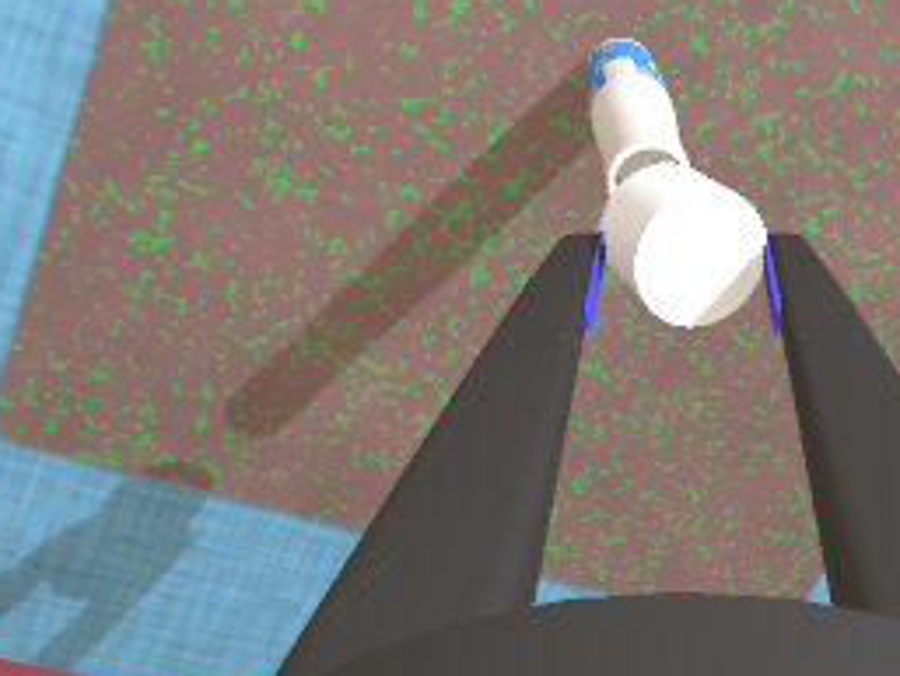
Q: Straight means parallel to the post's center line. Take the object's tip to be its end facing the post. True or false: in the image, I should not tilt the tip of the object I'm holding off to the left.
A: True
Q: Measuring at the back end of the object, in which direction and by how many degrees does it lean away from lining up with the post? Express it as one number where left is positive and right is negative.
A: -16.9°
